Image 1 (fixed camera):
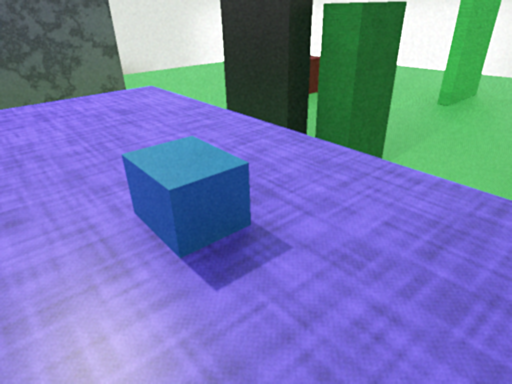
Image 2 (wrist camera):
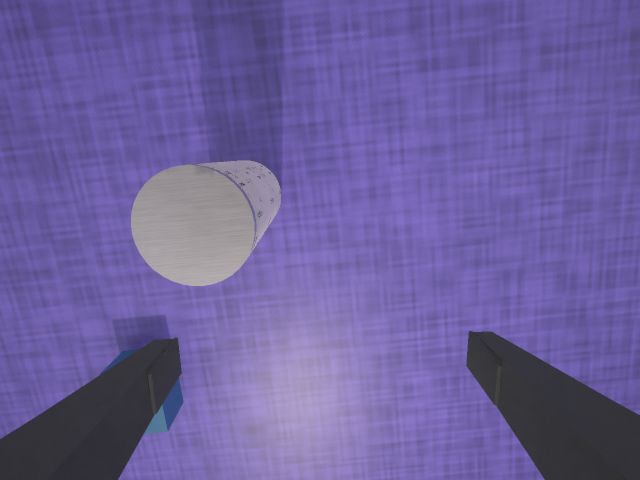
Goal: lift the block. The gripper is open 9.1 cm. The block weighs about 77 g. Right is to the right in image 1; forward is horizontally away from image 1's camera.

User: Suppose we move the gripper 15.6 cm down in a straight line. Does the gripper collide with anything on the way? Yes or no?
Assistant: Yes
